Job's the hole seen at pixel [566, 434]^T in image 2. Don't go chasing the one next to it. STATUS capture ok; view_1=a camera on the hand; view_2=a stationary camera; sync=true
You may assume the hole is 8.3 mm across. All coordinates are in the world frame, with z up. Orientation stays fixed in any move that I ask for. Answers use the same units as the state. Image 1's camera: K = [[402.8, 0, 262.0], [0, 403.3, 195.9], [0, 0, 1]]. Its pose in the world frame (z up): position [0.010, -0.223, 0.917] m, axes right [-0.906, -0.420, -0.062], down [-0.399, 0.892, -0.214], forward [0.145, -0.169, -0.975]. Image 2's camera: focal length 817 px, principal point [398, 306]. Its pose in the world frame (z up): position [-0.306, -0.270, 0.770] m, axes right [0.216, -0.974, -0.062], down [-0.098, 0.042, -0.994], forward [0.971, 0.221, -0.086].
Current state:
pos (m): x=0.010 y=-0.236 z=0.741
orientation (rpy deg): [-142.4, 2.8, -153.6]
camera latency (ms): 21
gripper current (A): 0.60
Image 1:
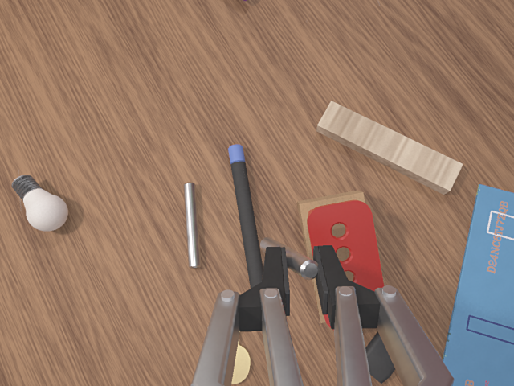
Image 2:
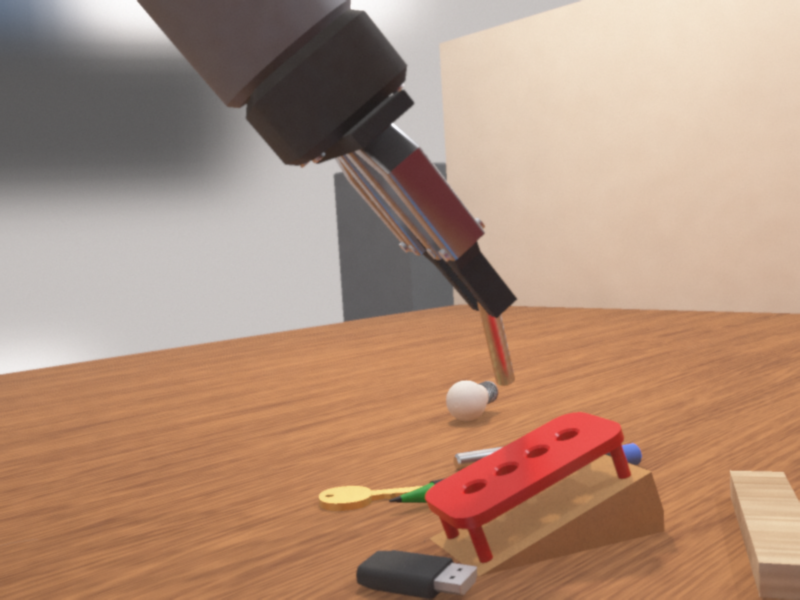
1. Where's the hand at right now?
x=0.010 y=-0.236 z=0.741
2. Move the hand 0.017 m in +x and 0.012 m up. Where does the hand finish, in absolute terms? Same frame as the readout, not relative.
x=0.027 y=-0.236 z=0.753
